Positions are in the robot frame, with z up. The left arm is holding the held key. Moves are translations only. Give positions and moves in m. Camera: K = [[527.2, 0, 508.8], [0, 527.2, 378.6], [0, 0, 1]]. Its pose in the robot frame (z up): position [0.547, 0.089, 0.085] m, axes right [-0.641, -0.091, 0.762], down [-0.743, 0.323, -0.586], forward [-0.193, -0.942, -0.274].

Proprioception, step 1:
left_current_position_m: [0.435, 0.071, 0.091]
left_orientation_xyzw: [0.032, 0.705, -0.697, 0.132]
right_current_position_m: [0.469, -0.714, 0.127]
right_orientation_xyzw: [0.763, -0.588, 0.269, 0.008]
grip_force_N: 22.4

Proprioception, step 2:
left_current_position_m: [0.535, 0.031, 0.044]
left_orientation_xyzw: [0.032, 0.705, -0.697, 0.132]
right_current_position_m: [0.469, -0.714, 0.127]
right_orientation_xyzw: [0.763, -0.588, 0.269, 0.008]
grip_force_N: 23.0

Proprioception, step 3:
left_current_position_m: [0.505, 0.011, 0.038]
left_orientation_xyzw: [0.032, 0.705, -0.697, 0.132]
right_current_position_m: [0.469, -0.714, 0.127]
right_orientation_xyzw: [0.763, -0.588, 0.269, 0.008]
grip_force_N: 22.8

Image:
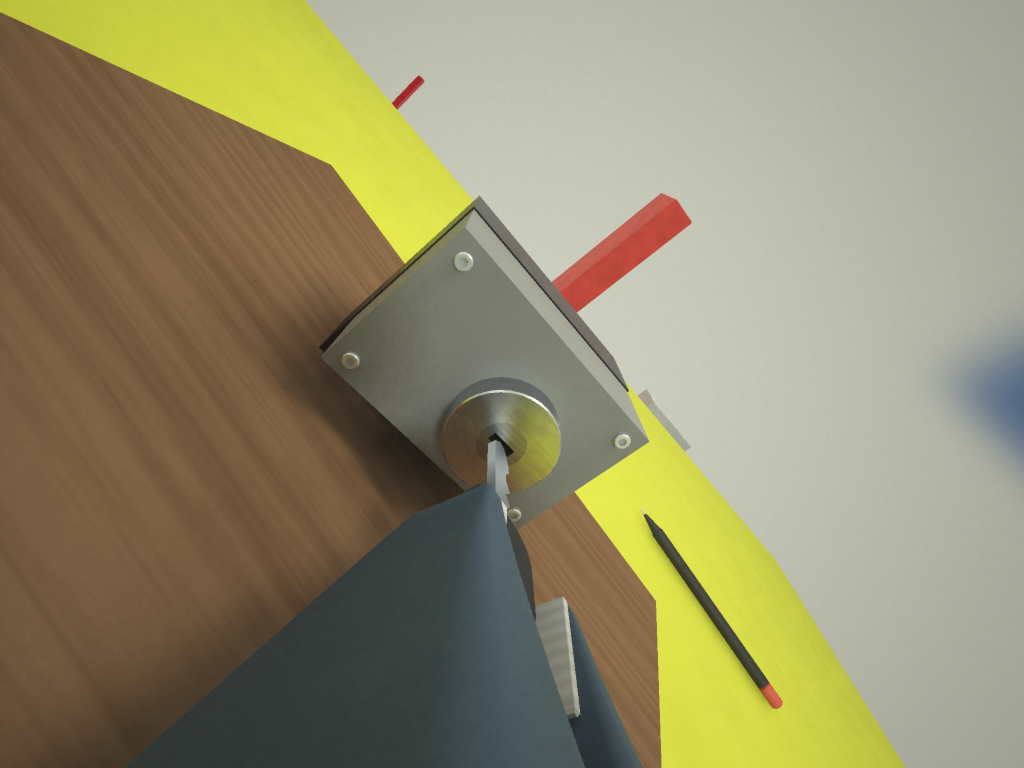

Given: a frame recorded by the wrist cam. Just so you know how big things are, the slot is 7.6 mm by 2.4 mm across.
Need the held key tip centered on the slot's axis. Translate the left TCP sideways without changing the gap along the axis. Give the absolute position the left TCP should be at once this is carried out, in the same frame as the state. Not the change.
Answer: [0.504, 0.011, 0.038]
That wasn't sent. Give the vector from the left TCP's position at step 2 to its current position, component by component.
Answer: [-0.030, -0.020, -0.006]
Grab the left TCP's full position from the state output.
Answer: [0.505, 0.011, 0.038]
